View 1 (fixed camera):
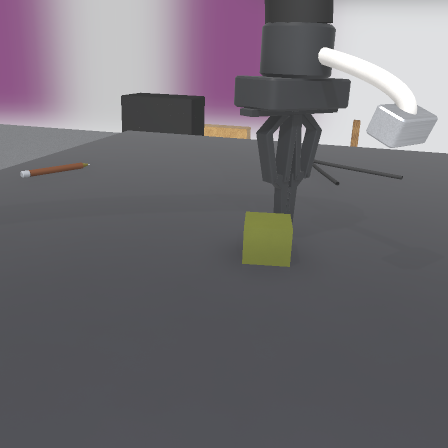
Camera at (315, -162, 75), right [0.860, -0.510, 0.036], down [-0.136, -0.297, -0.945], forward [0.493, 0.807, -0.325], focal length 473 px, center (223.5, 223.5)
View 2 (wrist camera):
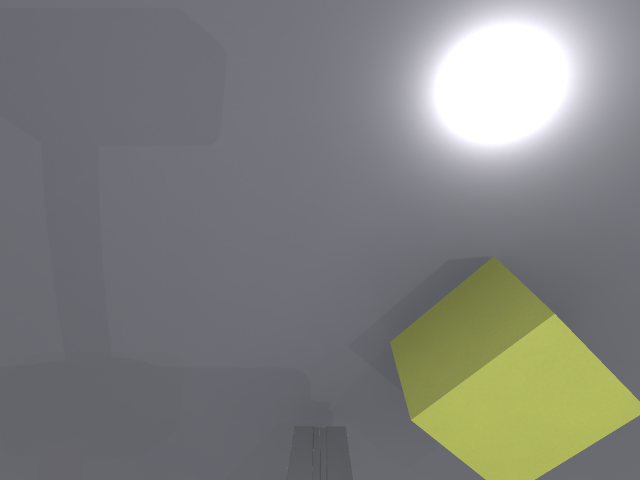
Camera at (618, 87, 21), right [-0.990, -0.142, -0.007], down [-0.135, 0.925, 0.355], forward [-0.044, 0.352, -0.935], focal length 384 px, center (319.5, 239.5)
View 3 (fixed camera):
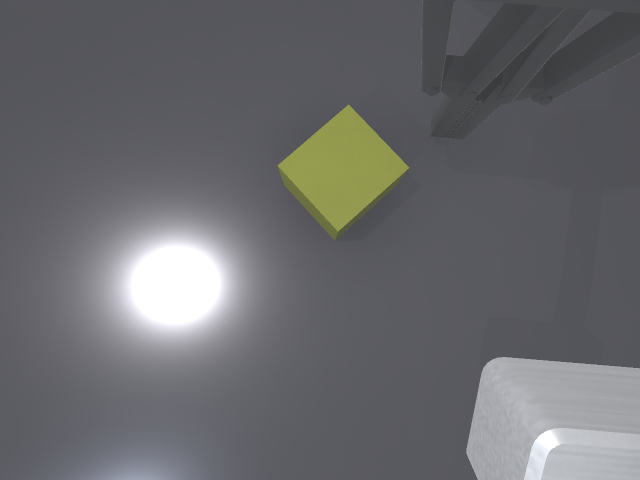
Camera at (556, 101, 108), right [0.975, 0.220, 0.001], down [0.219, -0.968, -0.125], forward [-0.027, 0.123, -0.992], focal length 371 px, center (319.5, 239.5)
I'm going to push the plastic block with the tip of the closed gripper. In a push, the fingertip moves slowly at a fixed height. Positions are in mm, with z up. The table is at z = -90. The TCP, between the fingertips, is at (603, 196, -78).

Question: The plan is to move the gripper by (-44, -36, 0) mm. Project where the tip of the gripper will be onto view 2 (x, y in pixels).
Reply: (474, 369)

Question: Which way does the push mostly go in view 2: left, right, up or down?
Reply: right

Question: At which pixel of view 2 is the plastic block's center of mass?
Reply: (500, 371)

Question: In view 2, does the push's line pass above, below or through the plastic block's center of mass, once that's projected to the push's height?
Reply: Through it

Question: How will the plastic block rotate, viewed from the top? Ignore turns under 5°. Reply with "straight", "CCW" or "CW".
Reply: straight

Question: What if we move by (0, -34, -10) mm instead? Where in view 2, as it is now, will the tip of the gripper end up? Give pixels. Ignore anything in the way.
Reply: (333, 336)
